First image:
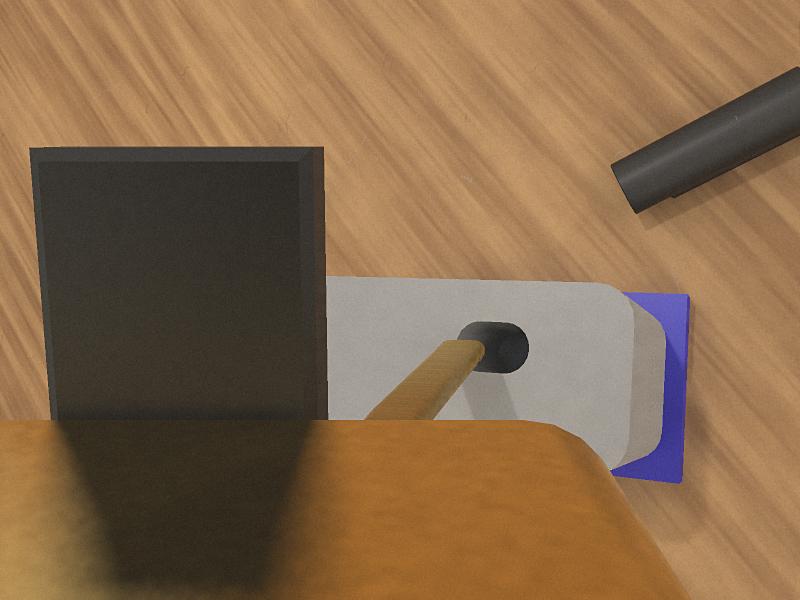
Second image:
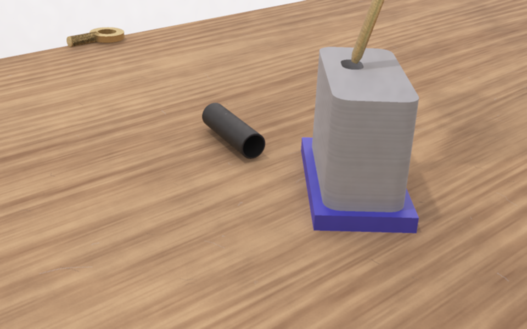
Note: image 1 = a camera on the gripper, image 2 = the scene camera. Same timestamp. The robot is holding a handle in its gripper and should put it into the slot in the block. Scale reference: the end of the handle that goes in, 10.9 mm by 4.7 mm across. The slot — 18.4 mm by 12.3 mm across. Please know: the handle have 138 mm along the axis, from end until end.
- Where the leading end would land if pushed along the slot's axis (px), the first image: [470, 346]
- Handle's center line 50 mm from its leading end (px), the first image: [407, 410]
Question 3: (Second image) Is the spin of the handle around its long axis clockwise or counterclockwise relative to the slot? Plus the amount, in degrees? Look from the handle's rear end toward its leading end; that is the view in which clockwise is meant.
Counterclockwise, 1°
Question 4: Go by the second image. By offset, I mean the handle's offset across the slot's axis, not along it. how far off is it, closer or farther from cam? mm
closer, 5 mm
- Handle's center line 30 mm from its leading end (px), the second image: [374, 10]
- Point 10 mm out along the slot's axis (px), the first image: [478, 344]
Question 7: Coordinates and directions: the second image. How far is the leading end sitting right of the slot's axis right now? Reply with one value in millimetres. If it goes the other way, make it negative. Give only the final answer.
1
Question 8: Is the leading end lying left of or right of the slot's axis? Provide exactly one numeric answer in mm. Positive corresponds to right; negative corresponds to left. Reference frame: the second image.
1
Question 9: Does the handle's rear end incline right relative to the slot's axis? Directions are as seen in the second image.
Yes
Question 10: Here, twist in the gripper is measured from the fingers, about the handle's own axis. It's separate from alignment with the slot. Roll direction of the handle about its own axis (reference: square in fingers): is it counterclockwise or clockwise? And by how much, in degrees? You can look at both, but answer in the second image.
Counterclockwise, 3°
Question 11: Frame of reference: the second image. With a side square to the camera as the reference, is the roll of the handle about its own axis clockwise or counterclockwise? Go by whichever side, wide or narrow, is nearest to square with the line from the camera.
Counterclockwise
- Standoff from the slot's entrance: 3 mm
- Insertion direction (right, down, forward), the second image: [-0.04, 0.90, 0.43]
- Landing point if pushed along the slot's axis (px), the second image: [353, 67]
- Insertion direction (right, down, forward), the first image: [0.41, 0.12, 0.90]
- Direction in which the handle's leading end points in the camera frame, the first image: [0.30, -0.17, 0.94]
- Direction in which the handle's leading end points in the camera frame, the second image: [-0.33, 0.90, 0.29]
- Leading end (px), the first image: [466, 345]
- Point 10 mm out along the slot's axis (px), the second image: [353, 47]
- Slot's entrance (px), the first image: [491, 347]
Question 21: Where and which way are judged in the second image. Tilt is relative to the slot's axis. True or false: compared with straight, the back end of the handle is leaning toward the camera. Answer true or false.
false
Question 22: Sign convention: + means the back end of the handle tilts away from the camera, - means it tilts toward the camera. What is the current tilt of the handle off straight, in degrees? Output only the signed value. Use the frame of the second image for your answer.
+10
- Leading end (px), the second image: [354, 62]
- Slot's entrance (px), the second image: [352, 64]
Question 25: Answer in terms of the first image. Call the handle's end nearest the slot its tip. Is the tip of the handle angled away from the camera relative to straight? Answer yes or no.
yes
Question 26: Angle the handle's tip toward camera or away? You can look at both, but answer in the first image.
toward
